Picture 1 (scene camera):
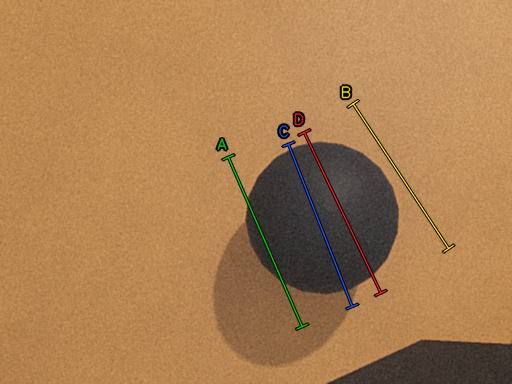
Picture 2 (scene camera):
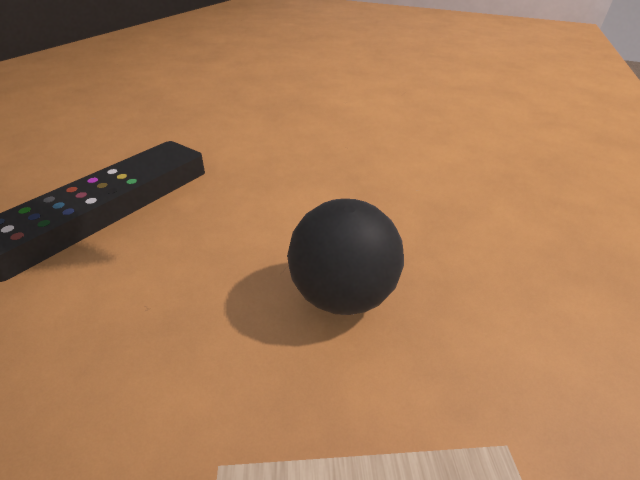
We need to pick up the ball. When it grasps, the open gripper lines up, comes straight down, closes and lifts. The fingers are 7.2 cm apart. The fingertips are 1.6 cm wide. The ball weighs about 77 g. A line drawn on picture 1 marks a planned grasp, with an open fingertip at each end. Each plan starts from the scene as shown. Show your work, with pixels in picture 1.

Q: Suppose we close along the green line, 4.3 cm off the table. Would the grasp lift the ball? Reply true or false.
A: Open fingertips: [228, 157] and [302, 326]
Way in: clear.
The fingers overlap it by 1.3 cm from their tips.
They meet a corner or a slope.
That's too steep for friction to hold.
Answer: false

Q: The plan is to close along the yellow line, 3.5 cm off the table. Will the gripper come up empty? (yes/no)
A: Open fingertips: [353, 103] and [448, 248]
Way in: clear.
The fingers overlap it by 0.7 cm from their tips.
They only catch its edge, so the first finger pushes it aside.
Answer: yes
